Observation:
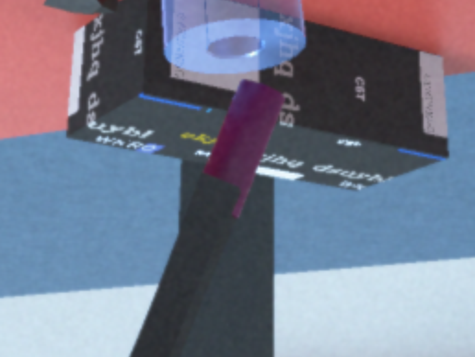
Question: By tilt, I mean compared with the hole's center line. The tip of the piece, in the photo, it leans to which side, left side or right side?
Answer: right
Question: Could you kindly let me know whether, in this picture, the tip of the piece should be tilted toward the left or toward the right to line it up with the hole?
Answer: The tip should be tilted toward the left.
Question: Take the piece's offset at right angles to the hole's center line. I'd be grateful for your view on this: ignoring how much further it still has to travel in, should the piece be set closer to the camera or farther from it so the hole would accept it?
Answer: closer
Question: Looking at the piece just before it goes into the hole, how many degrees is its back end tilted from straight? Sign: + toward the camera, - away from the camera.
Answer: -9°
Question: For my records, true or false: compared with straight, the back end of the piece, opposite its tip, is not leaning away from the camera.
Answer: False
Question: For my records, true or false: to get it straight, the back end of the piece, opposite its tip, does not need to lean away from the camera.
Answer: True
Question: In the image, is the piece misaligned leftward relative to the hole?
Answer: No
